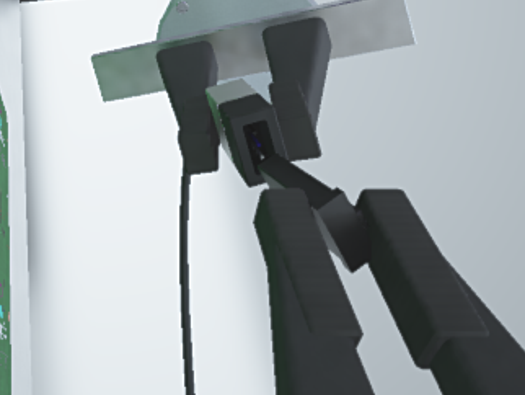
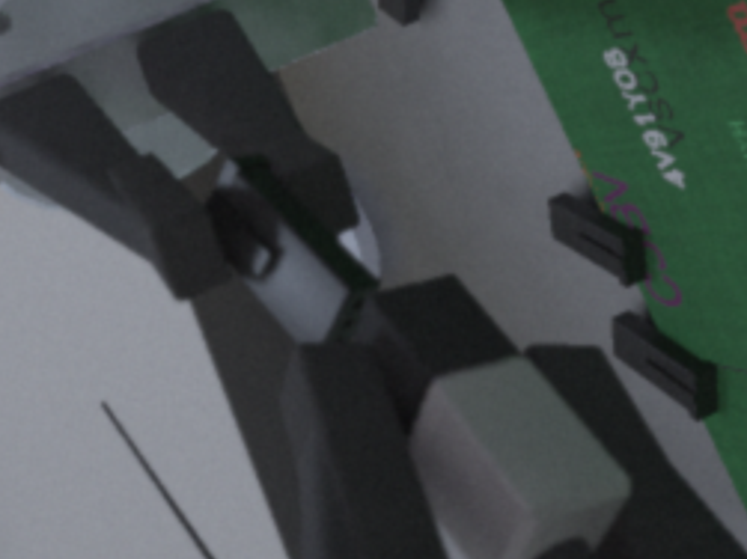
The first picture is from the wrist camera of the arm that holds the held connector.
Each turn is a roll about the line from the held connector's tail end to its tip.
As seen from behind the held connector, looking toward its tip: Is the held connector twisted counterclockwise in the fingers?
yes
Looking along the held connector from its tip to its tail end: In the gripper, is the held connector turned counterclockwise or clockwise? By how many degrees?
clockwise, 30°
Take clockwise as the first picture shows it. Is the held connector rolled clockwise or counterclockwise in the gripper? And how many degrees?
counterclockwise, 30°
